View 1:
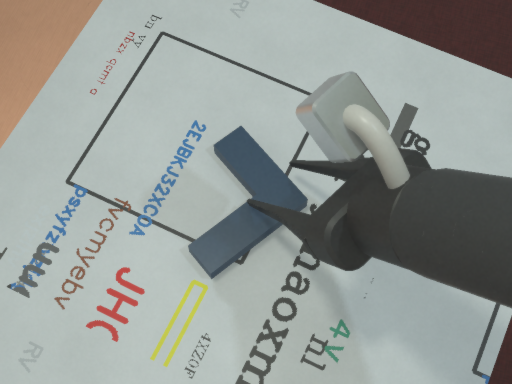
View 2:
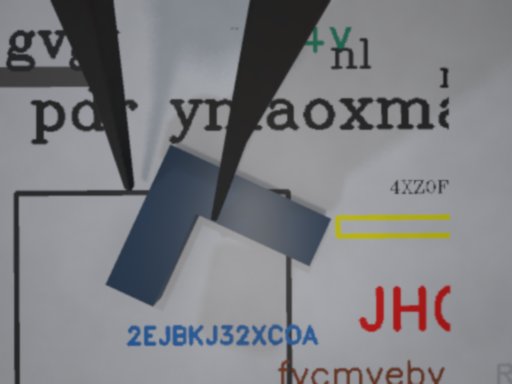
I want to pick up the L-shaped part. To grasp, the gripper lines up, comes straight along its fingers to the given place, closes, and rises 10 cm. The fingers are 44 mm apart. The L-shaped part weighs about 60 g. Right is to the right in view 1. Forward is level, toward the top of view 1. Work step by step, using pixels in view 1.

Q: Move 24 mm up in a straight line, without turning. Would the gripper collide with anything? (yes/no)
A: Path of the gripper's tip: [270, 182] to [271, 169]
Height above the table: 22 mm to 46 mm
Nothing is in the way.
Answer: no
